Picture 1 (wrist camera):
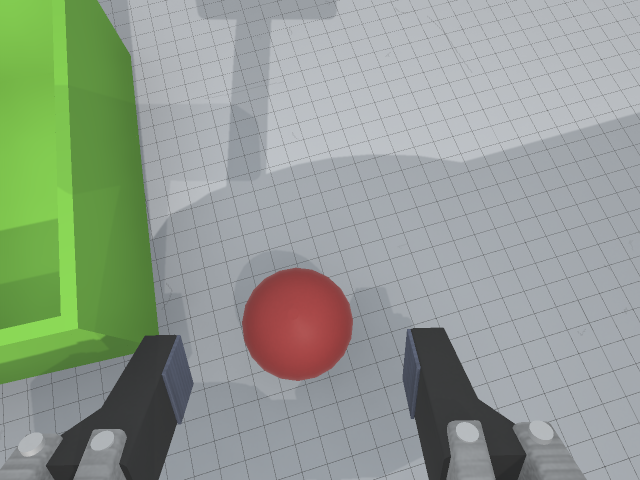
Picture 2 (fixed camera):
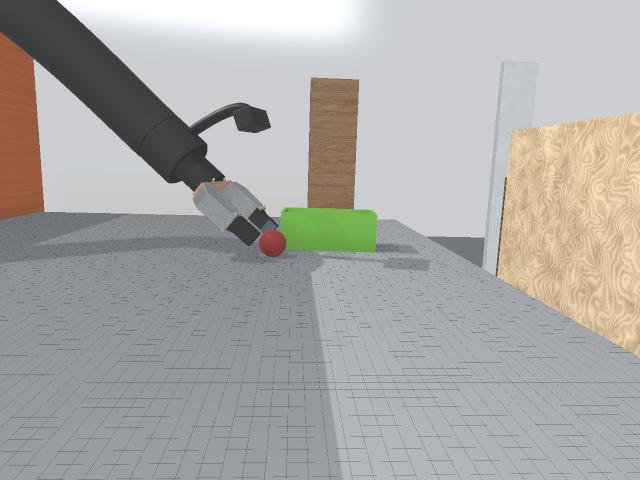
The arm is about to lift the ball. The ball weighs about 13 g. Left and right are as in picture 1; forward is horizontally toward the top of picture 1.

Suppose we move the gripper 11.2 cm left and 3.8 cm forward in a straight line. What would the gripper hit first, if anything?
The tray
